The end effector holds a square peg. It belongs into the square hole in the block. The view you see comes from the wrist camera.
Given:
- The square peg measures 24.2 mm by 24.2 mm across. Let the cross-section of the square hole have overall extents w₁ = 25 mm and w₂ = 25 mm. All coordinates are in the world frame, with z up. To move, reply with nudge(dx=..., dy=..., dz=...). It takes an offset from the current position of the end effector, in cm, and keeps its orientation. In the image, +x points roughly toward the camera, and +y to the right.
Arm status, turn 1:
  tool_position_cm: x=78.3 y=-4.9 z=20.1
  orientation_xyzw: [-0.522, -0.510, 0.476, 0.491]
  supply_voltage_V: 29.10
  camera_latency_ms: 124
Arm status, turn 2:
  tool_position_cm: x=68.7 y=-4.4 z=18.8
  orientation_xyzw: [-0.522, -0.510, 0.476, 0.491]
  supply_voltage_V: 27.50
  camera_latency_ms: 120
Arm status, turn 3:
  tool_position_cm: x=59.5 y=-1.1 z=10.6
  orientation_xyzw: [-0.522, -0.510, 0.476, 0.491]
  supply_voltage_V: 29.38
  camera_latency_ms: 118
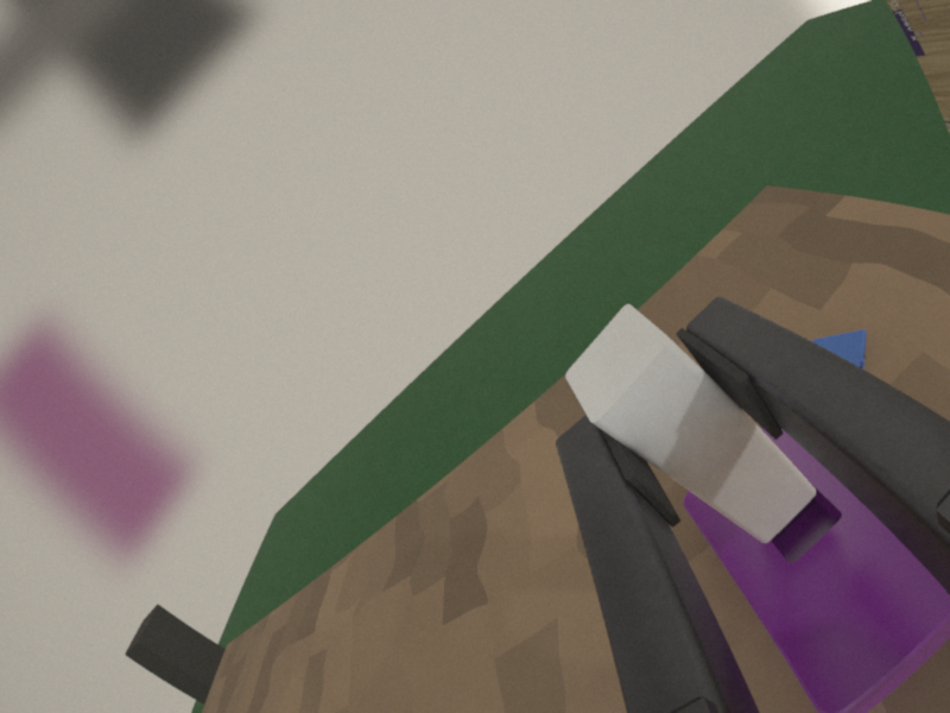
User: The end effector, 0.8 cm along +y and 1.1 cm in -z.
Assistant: nudge(dx=0.0, dy=0.8, dz=-1.1)
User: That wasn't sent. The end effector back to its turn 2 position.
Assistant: nudge(dx=9.2, dy=-3.3, dz=8.2)
